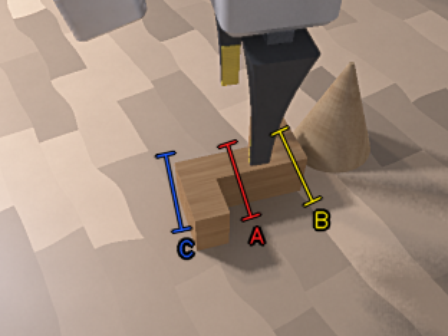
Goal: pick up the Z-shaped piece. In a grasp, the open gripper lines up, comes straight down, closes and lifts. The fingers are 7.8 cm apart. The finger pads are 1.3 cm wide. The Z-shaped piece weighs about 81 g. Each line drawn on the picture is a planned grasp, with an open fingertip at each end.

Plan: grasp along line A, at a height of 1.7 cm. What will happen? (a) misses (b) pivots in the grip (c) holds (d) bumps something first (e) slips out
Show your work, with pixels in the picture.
Open fingertips: (227, 144) and (251, 217)
Way in: clear.
The fingers overlap it by 1.7 cm from their tips.
Width at the pads: 2.4 cm
Once gripped, the pads press on it head-on.
Weight: about 81 g
Center of mass: (239, 177), 0.1 cm horizontally from the middle of where it's gripped
The pads can hold that.
Answer: c
